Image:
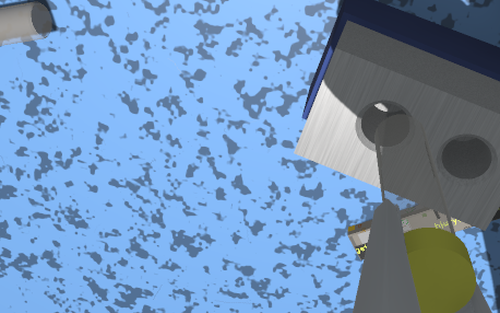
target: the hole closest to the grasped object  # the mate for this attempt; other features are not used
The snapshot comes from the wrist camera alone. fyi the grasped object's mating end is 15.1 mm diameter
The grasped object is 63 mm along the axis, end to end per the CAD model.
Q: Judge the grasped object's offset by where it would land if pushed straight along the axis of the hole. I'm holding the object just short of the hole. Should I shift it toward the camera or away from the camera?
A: I should shift it away from the camera.
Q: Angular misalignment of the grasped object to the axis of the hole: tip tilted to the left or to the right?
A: left
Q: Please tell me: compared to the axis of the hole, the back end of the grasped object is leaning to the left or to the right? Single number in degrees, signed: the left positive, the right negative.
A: -8
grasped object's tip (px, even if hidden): (399, 135)
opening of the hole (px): (385, 127)
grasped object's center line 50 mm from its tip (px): (422, 242)
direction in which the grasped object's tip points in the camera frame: [0.02, -0.39, 0.92]
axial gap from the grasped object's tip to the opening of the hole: 14.1 mm
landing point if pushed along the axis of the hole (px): (401, 115)
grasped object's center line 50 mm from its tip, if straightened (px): (389, 240)
